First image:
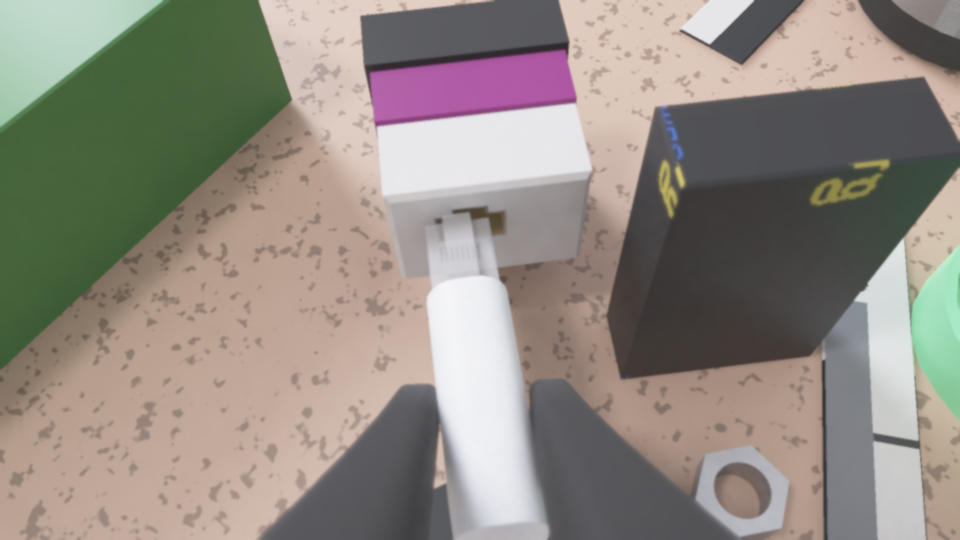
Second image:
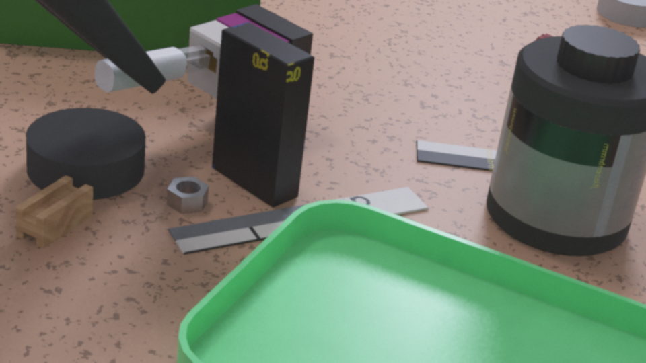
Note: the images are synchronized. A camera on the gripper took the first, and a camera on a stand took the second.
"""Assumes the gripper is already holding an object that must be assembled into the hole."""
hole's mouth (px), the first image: (471, 226)
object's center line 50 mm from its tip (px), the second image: (116, 74)
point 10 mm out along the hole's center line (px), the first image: (477, 272)
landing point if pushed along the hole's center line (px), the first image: (456, 224)
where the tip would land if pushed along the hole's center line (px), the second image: (204, 57)
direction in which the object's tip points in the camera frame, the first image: [-0.13, -0.79, 0.60]
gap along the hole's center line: 2 mm
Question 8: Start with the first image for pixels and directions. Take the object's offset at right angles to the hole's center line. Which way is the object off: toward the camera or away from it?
Toward the camera, 1 mm.
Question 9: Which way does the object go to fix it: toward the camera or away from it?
Away from the camera, 1 mm.
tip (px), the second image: (201, 58)
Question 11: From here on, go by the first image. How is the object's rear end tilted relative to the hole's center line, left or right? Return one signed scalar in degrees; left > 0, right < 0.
-0.5
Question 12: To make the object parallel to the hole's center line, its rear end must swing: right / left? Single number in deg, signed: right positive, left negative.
-0.5
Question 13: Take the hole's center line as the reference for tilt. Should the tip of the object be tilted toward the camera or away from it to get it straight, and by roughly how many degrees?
Toward the camera, 5.9°
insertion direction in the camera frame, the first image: [-0.13, -0.85, 0.51]
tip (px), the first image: (457, 232)
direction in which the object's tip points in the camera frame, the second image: [0.68, -0.21, 0.70]
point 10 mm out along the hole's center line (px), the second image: (191, 66)
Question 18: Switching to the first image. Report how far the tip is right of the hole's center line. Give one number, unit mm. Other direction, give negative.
-3
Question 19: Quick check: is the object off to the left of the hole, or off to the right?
It's off to the left.
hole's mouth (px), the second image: (208, 61)
